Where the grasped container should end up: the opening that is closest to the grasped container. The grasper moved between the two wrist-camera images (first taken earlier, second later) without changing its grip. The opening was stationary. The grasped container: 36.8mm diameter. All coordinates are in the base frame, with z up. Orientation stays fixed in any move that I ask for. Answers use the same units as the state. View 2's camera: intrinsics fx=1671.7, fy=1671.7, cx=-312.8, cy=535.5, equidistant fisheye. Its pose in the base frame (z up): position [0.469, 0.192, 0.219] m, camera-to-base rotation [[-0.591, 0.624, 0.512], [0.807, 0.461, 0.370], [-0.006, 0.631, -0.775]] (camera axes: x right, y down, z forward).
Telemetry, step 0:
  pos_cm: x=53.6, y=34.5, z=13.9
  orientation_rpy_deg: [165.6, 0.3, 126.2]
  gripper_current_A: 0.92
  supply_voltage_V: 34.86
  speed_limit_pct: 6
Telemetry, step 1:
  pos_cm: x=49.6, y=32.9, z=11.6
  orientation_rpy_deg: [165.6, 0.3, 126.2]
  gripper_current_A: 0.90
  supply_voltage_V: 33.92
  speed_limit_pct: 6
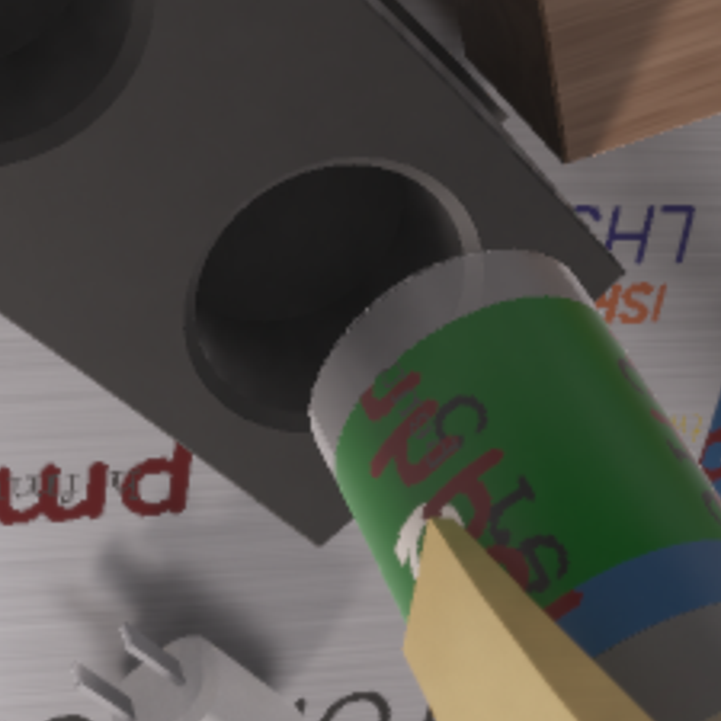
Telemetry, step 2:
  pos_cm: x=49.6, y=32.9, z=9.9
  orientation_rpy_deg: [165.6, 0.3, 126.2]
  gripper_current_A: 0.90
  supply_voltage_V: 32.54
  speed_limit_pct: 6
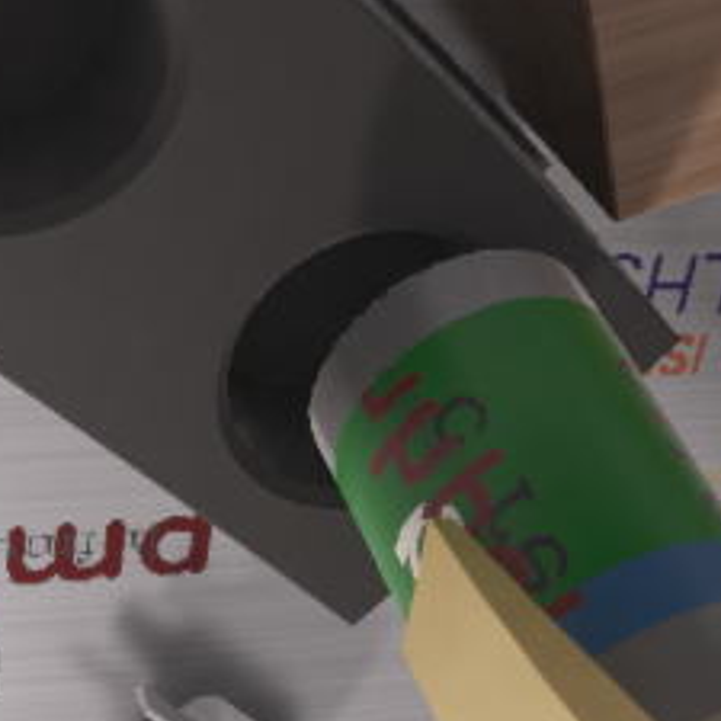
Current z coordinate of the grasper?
9.9

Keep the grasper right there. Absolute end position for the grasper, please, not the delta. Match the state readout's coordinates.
x=49.6, y=32.9, z=9.9
